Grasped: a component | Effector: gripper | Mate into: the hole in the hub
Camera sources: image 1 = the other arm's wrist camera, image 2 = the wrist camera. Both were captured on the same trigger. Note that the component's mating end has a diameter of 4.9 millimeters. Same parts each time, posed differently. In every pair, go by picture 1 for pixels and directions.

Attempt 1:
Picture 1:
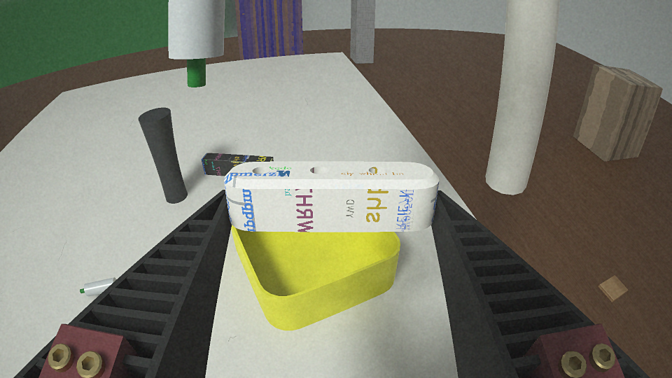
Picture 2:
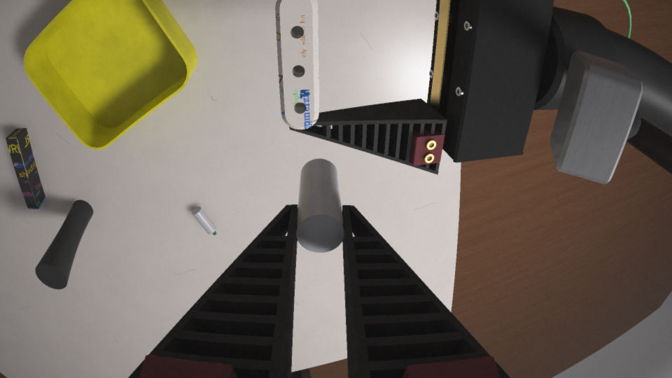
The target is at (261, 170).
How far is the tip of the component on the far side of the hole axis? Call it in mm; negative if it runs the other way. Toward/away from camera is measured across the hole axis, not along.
-4.1

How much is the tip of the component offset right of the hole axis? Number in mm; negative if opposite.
-15.8

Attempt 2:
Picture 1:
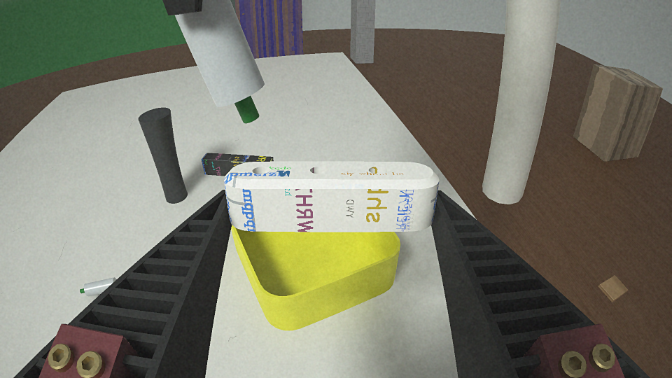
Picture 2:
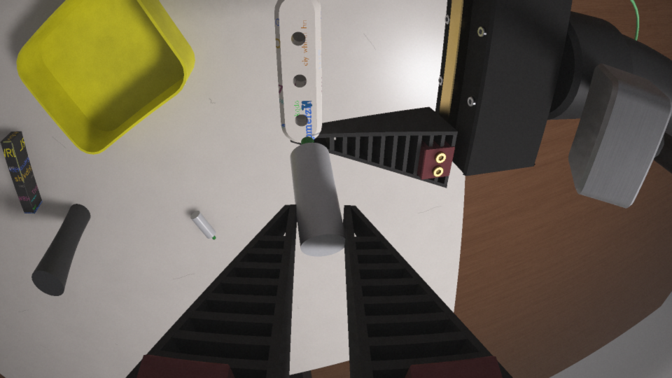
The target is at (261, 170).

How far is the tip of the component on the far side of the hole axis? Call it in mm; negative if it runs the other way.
-2.7

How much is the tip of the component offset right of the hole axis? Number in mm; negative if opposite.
-1.7

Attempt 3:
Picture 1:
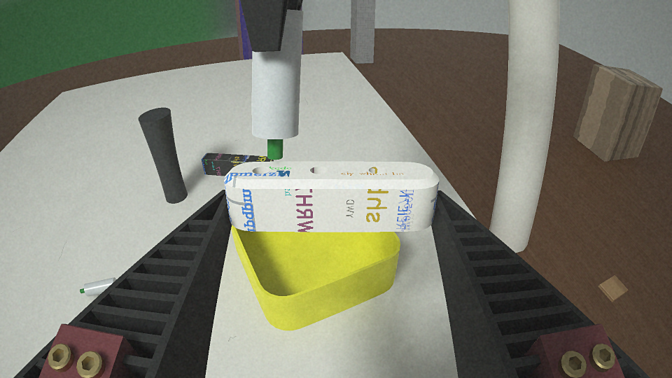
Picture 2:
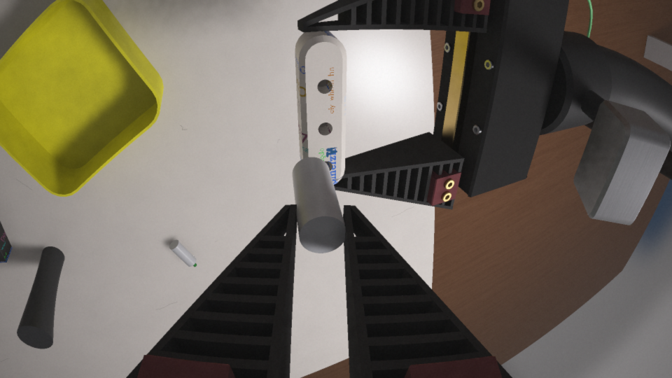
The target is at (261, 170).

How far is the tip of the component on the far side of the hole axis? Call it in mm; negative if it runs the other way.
6.3

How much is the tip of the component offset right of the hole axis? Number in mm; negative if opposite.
4.4

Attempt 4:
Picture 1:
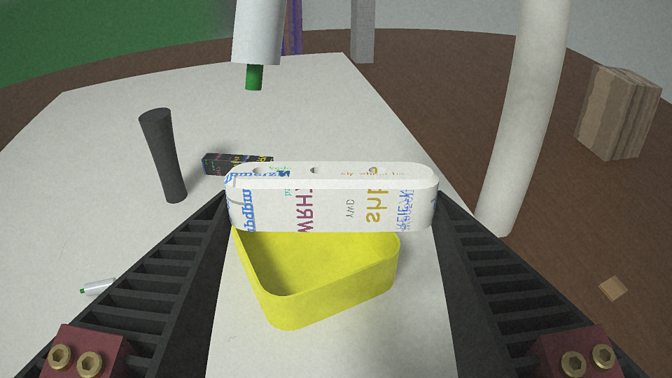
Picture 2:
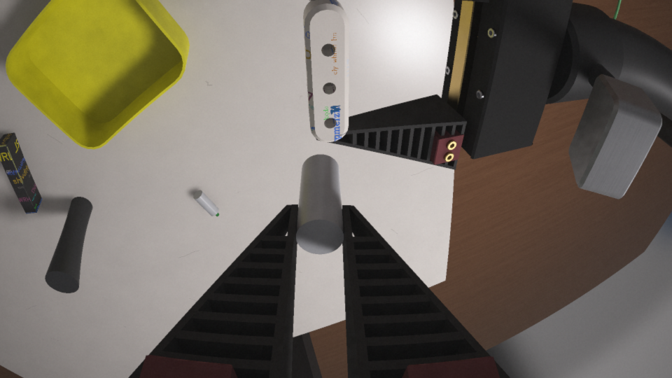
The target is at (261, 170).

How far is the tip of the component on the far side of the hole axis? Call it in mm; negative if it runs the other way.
6.4

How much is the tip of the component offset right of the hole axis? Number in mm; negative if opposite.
-0.8
